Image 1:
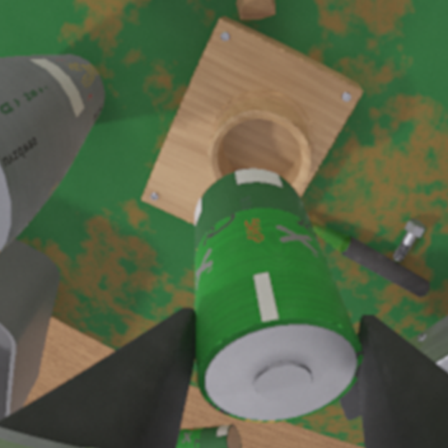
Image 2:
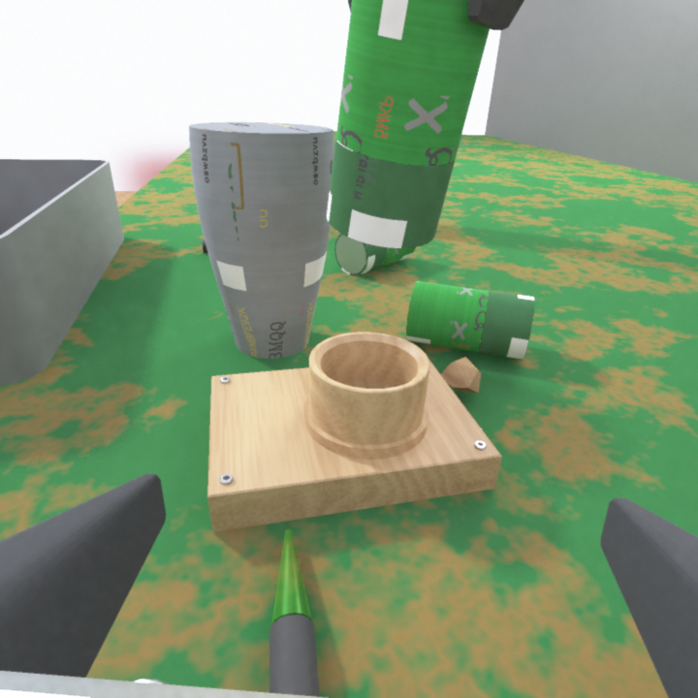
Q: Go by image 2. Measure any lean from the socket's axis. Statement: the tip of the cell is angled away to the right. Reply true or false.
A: false
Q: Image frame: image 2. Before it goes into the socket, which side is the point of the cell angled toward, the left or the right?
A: It's angled toward the left.
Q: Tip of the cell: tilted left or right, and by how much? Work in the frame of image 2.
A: Left by 7°
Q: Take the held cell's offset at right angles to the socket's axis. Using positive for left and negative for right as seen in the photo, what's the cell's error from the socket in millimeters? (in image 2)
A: -0.8 mm
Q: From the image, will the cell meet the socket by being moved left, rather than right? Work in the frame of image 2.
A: Yes
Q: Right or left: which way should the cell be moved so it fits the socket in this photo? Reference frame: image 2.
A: left
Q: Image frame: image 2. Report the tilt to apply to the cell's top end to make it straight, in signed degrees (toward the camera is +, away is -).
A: -8°
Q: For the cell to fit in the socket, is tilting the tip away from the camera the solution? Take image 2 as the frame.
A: No
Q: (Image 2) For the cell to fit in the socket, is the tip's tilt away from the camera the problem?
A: Yes
